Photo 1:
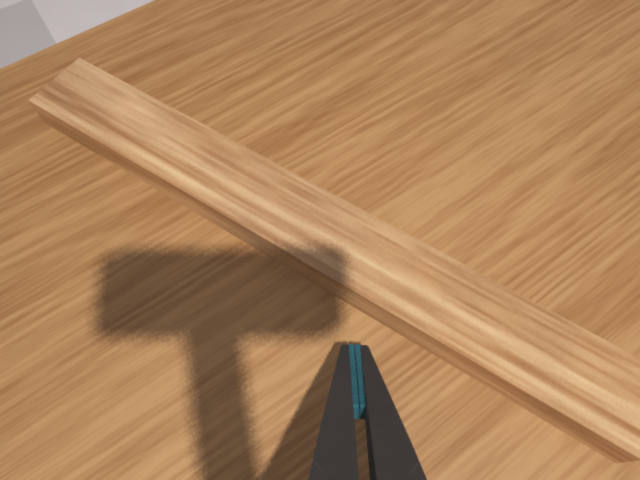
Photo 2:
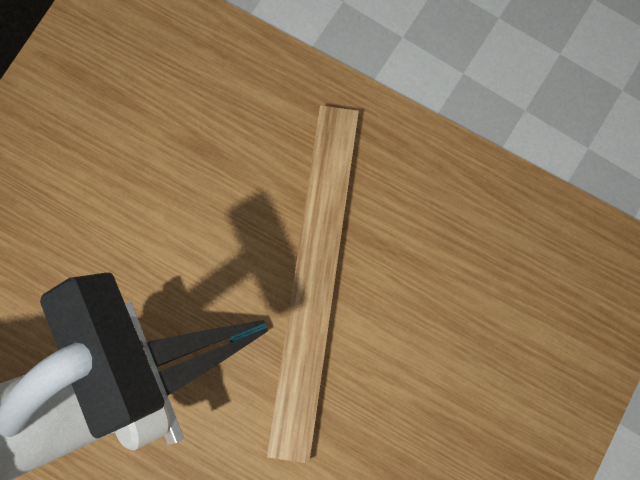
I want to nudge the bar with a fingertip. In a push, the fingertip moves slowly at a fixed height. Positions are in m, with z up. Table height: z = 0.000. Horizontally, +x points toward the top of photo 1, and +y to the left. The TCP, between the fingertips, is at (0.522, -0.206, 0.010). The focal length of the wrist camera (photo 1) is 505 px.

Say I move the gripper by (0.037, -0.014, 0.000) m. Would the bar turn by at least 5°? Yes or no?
Yes

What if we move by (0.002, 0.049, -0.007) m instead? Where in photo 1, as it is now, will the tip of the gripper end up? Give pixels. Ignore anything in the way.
(211, 349)

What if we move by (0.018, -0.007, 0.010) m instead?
(374, 287)

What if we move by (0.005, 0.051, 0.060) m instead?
(145, 259)
